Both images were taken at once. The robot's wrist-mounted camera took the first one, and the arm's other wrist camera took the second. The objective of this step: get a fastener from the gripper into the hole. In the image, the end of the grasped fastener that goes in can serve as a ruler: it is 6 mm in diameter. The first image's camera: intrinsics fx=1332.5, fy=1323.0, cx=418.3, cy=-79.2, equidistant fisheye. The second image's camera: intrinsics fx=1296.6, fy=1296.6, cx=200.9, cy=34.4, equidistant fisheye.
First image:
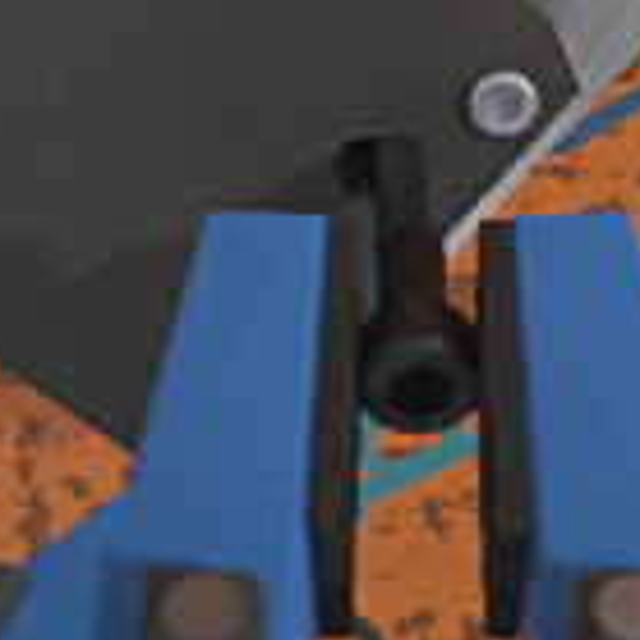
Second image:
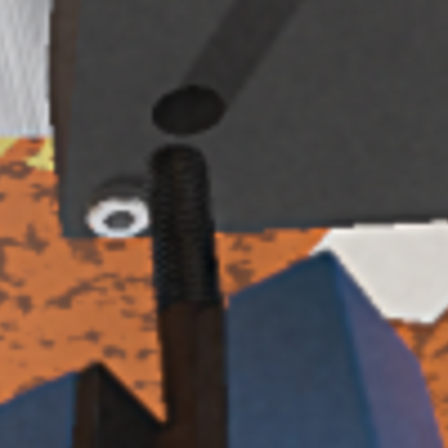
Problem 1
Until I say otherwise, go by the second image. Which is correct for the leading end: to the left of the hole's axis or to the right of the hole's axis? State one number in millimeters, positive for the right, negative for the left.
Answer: -2.0

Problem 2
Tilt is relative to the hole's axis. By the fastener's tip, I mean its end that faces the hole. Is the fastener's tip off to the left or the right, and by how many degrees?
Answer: The right, 3°

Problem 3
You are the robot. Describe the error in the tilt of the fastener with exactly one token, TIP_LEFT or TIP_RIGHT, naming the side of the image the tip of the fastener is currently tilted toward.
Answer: TIP_RIGHT

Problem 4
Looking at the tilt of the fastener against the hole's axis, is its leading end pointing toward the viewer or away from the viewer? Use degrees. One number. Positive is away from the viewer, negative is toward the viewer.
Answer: 4

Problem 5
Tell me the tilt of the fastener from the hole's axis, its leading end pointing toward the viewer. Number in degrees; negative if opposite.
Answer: -4

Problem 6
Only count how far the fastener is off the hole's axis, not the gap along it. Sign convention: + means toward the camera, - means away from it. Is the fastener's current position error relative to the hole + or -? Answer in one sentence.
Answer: The error is -.

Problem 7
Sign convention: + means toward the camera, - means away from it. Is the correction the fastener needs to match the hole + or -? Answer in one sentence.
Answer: The correction is +.
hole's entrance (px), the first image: (369, 168)
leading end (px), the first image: (404, 156)
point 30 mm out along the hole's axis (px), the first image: (364, 319)
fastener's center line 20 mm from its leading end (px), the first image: (411, 268)
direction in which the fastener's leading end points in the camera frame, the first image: [-0.04, -0.31, 0.95]
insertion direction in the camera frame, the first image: [-0.02, -0.23, 0.97]
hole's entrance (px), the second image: (188, 111)
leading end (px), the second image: (175, 162)
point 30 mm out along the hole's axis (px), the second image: (241, 393)
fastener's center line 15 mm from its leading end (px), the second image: (187, 290)
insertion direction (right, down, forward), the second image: [-0.15, -0.70, 0.70]
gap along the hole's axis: 2.8 mm
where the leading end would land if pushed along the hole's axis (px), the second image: (172, 140)
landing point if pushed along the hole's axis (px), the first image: (403, 145)

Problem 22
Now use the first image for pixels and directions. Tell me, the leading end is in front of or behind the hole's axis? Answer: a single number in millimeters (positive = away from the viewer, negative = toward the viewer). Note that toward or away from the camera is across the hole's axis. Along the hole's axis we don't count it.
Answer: -2.5

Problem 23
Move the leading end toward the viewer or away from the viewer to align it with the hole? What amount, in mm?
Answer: away, 2.5 mm
